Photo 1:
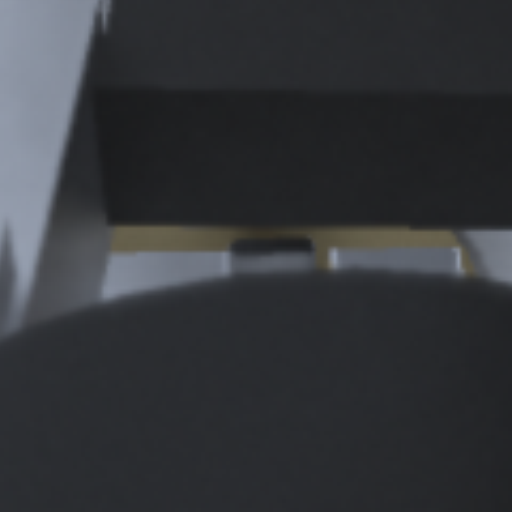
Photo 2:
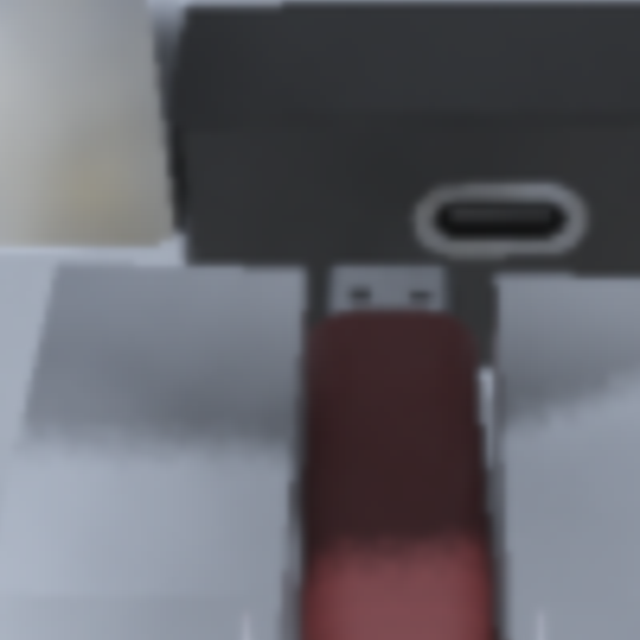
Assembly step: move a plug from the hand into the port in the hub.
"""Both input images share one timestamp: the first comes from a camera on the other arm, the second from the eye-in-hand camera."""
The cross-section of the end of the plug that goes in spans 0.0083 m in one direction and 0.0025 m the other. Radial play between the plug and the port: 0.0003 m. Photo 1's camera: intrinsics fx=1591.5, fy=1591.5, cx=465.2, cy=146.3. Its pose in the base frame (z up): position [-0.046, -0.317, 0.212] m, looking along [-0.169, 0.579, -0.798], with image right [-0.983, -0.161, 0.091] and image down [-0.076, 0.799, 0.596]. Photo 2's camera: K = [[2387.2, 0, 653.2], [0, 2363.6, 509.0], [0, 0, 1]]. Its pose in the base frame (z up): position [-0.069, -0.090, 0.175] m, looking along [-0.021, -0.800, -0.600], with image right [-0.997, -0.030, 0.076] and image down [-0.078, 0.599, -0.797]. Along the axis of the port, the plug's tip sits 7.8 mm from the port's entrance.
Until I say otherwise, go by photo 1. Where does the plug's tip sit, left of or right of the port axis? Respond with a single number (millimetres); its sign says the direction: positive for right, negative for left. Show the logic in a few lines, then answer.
Tip at (271, 245), port at (347, 178)
Gap along the axis ≈ 7.8 mm
Pushed straight in, it lands at (269, 182)
Its miss has a component of 78.5 px left
Scale that way ≈ 10.87 px/mm
Offset = 78.5 / 10.87 = 7.2 mm
Answer: -7.2

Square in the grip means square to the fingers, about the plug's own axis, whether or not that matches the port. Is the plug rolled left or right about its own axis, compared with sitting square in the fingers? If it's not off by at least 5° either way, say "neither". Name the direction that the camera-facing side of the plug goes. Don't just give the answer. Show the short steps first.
Across its tip, its midline runs from (227, 247) to (314, 243)
Square in the fingers, that would run from (227, 247) to (314, 243)
So it's rolled about 0°
Answer: neither
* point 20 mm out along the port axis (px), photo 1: (346, 331)
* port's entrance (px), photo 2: (500, 220)
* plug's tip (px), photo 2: (389, 279)
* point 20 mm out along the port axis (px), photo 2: (510, 400)
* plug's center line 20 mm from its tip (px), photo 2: (395, 488)
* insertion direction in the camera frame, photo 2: [-0.08, -0.64, 0.77]
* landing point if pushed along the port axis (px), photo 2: (390, 213)
